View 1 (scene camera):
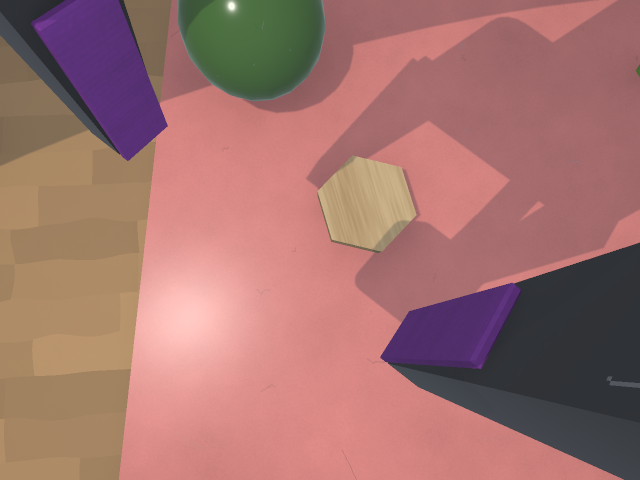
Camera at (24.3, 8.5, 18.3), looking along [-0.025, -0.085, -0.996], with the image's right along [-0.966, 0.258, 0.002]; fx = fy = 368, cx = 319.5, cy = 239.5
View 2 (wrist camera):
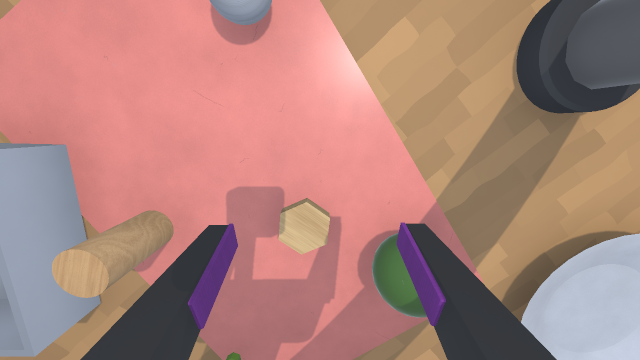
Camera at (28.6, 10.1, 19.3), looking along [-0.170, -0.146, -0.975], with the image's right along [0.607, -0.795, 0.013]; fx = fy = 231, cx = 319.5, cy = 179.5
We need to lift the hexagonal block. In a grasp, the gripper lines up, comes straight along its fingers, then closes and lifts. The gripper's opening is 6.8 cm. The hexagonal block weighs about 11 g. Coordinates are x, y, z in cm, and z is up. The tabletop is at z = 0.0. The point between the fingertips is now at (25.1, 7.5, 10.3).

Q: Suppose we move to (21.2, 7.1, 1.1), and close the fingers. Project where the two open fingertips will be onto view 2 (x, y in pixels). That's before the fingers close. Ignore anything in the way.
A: (252, 221) and (333, 220)

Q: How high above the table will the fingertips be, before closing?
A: 1.1 cm

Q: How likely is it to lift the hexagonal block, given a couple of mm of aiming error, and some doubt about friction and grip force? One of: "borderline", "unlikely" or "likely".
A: borderline

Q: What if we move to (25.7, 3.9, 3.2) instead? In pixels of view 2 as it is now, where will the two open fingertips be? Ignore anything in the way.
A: (314, 212) and (405, 211)

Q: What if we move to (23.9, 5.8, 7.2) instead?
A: (268, 242) and (387, 241)
